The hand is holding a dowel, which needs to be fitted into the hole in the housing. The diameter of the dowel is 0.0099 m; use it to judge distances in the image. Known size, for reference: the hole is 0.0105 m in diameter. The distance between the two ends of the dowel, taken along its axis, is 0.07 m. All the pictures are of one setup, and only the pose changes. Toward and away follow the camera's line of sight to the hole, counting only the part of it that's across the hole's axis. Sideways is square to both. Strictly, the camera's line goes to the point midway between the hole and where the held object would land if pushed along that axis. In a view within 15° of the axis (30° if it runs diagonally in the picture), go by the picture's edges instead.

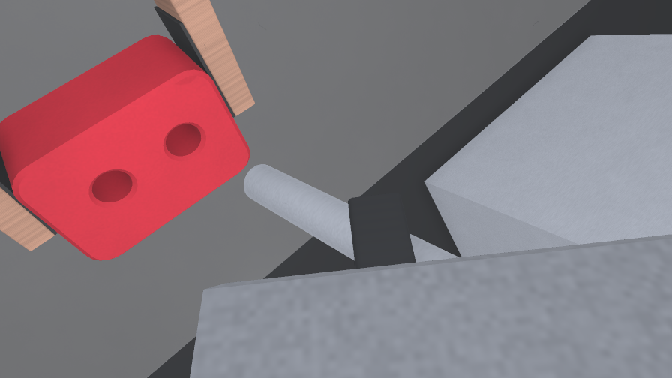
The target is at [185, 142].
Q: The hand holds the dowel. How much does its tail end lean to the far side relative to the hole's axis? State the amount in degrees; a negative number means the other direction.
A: -10

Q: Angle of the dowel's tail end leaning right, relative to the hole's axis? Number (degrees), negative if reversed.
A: +11
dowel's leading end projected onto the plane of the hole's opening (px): [217, 137]

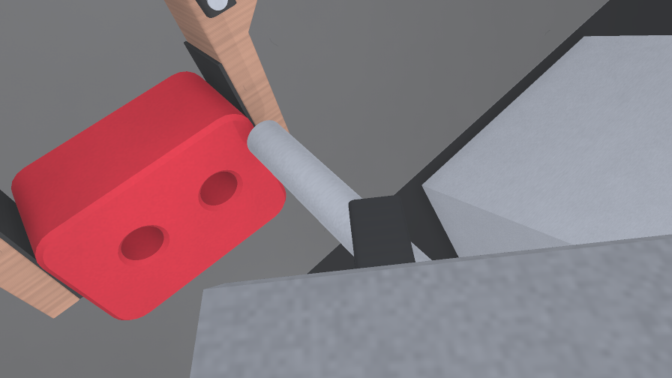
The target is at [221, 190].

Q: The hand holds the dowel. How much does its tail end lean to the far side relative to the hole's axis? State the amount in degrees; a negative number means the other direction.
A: +2
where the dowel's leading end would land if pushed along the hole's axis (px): [259, 133]

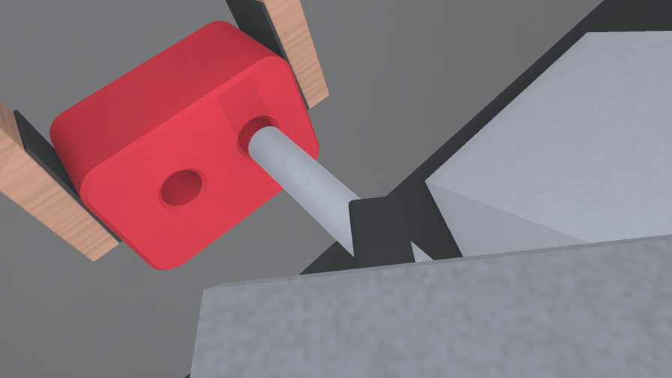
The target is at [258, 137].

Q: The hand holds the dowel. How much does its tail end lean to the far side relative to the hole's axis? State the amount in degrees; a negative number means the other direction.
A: 0

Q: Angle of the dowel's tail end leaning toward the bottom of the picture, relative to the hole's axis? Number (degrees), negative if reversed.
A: 0
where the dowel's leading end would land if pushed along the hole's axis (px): [259, 138]
